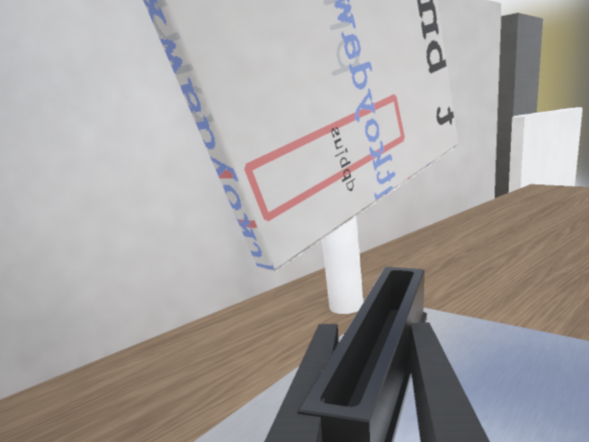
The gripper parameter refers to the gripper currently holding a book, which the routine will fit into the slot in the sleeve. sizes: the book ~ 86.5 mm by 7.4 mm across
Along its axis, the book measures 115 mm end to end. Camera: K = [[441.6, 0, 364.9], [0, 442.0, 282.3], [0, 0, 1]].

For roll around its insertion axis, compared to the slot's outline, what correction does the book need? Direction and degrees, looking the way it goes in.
Counterclockwise 26°
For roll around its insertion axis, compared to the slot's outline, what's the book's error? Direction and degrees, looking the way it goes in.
Clockwise 26°
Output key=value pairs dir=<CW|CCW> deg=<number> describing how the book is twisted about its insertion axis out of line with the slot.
dir=CW deg=26
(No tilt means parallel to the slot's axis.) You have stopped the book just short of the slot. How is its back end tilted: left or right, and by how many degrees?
Left, 13°
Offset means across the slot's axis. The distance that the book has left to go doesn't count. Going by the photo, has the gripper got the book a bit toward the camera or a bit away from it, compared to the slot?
A bit away from the camera, 3.0 mm.
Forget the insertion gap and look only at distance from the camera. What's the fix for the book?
Move it toward the camera.
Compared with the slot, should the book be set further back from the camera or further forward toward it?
Further forward
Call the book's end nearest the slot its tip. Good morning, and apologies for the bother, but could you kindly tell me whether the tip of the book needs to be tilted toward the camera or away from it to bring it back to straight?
Toward
